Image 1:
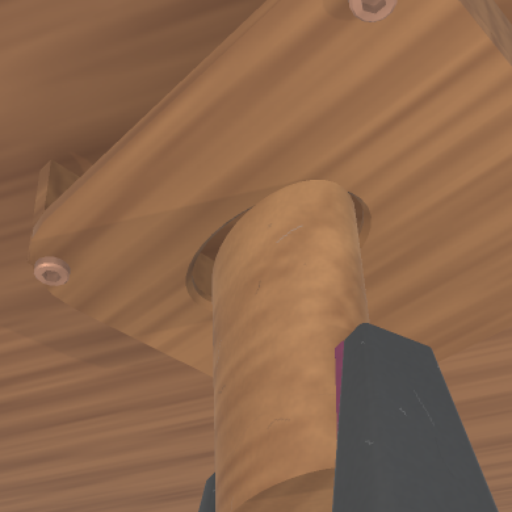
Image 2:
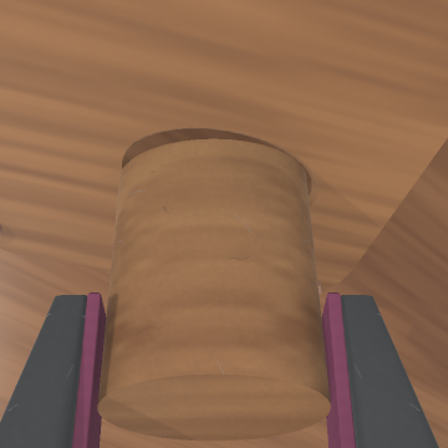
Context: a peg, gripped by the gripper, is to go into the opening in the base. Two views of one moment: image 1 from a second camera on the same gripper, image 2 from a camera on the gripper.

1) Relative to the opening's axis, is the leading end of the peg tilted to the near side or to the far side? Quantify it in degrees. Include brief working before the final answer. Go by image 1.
Leading end at (280, 253)
30 mm back along its center line: (294, 451)
If it were straight, that would be at (289, 453)
The difference has a component of 1.2 px to the near side
At about 3.97 px/mm, that's 1.2 / 3.97 = 0.3 mm
Its rear end leans asin(0.3 / 30) = 1° that way, so its leading end points to the far side
Answer: Far side, 1°
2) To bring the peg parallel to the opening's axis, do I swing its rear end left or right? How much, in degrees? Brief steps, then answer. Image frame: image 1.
Leading end at (280, 253)
30 mm back along its center line: (294, 451)
If it were straight, that would be at (289, 453)
The difference has a component of 4.5 px right
At about 8.62 px/mm, that's 4.5 / 8.62 = 0.5 mm
Its rear end leans asin(0.5 / 30) = 1° that way, so its leading end points left
Answer: Left, 1°
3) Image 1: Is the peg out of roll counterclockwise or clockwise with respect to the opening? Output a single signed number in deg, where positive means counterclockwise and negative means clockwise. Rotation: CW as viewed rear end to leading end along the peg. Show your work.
Across its leading end, its midline runs from (227, 235) to (330, 270)
Matched to the opening, that would run from (238, 224) to (319, 279)
So it's rolled about 18° counterclockwise
Answer: 18
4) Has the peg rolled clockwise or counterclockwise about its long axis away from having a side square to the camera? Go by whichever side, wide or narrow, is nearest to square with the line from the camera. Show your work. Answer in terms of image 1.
Across its leading end, its midline runs from (227, 235) to (330, 270)
Square to the camera, that would run from (222, 257) to (339, 249)
So it's rolled about 31° clockwise
Answer: Clockwise
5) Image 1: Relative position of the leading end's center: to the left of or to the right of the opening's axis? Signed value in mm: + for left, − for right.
-0.8
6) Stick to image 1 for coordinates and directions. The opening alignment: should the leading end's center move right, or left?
Left
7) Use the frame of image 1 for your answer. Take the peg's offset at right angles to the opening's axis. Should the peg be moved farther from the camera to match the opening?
Yes
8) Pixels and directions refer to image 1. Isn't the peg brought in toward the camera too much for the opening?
Yes
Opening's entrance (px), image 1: (274, 257)
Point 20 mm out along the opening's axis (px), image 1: (279, 382)
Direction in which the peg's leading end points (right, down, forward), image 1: [-0.07, -0.88, 0.47]
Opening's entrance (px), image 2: (222, 180)
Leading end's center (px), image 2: (213, 181)
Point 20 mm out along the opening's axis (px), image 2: (226, 286)
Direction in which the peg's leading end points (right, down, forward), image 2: [0.00, -0.82, 0.57]
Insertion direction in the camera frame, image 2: [-0.02, -0.82, 0.57]
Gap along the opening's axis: 0.4 mm
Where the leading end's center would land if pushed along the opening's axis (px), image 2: (213, 179)
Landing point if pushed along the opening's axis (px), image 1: (280, 251)
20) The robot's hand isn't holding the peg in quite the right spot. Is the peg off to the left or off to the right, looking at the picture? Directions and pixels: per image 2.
It's off to the left.
